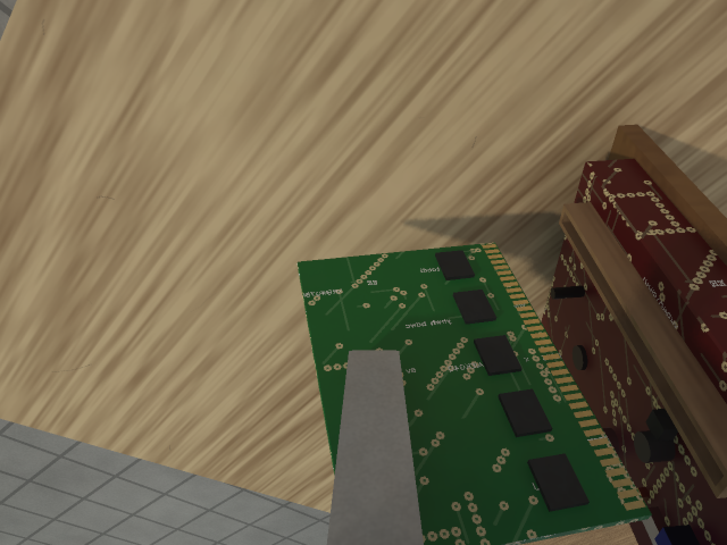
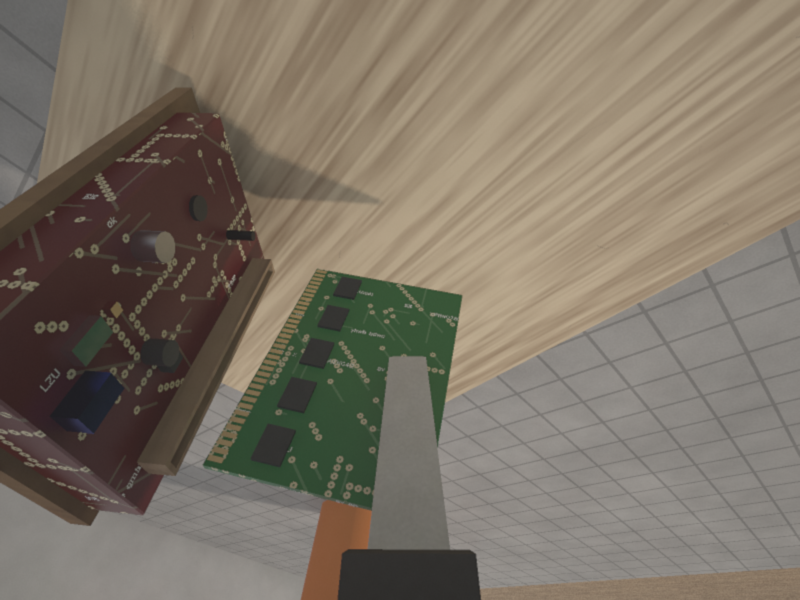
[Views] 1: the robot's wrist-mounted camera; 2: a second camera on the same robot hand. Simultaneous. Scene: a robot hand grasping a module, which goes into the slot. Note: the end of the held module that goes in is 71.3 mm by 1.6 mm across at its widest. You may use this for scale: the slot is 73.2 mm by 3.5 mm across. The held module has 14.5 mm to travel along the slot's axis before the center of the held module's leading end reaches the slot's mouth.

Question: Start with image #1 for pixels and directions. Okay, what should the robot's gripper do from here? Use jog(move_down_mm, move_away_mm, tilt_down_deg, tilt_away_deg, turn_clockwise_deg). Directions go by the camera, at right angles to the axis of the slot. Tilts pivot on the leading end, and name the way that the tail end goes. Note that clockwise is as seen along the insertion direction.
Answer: jog(-5.7, -1.8, -3, 7, -1)
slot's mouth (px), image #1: [623, 319]
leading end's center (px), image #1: [556, 352]
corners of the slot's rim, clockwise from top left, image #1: [564, 211], [723, 475], [715, 486], [561, 222]
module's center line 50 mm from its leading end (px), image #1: [321, 384]
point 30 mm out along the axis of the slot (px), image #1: [483, 330]
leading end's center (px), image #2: [272, 347]
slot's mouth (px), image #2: [232, 346]
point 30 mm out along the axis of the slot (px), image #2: [330, 353]
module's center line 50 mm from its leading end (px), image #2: [445, 383]
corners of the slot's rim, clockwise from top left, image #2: [270, 264], [273, 271], [176, 468], [170, 461]
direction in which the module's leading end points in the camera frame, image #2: [-0.98, -0.18, 0.12]
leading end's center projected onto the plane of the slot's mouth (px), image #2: [223, 343]
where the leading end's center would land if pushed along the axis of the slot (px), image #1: [623, 346]
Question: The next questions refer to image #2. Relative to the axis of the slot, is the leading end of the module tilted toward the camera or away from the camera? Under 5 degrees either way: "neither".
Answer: neither
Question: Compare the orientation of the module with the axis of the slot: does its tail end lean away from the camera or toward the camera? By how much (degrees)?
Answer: toward, 1 degree
